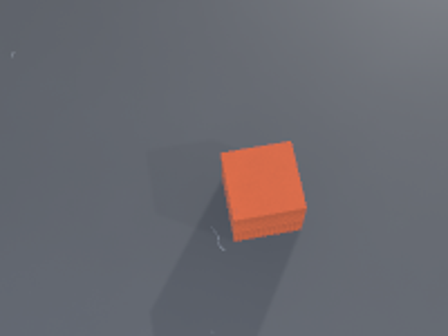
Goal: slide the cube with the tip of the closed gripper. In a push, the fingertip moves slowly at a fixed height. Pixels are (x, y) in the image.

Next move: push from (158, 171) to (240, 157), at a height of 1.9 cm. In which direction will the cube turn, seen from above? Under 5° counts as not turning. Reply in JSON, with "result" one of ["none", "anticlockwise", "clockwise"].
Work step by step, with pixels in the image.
In the image, it goes mostly right.
The center of mass is at (262, 192). Projected to the push's height, it's at (262, 186).
The push's line passes above the center of mass.
Pushing right, above the center of mass, turns it clockwise.
Answer: {"result": "clockwise"}
